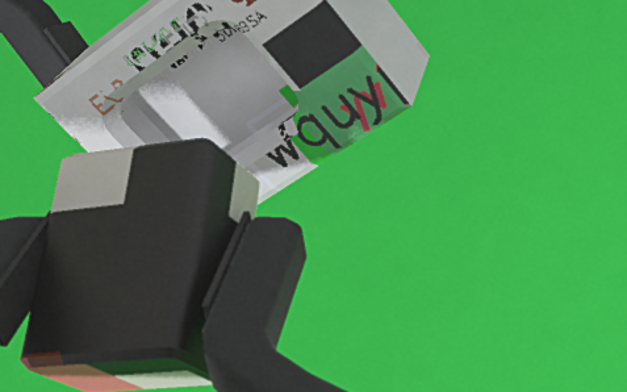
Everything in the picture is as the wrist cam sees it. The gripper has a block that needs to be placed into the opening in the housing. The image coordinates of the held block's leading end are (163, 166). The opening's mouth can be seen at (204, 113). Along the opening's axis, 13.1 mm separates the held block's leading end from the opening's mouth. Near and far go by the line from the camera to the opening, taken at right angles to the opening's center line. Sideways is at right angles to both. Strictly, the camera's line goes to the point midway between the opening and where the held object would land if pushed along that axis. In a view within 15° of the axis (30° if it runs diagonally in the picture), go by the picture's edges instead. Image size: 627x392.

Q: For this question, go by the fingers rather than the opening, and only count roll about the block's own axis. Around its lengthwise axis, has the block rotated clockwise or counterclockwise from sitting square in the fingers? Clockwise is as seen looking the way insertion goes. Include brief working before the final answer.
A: Across its leading end, its midline runs from (96, 174) to (232, 157)
Square in the fingers, that would run from (85, 165) to (241, 167)
So it's rolled about 15° counterclockwise
Answer: counterclockwise
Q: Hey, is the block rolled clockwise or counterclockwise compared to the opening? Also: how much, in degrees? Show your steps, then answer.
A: Across its leading end, its midline runs from (96, 174) to (232, 157)
Matched to the opening, that would run from (117, 185) to (213, 146)
So it's rolled about 20° clockwise
Answer: clockwise, 20°
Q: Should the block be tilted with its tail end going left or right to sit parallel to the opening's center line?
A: left
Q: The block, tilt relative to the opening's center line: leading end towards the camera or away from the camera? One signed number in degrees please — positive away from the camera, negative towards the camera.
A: -27
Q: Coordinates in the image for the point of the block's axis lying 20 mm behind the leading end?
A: (132, 350)
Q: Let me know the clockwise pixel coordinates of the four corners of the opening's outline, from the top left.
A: (105, 114), (228, 25), (304, 112), (183, 193)
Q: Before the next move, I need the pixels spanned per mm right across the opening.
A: 9.3
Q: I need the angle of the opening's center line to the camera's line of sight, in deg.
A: 32°
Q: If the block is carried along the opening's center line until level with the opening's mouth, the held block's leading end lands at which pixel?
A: (203, 112)
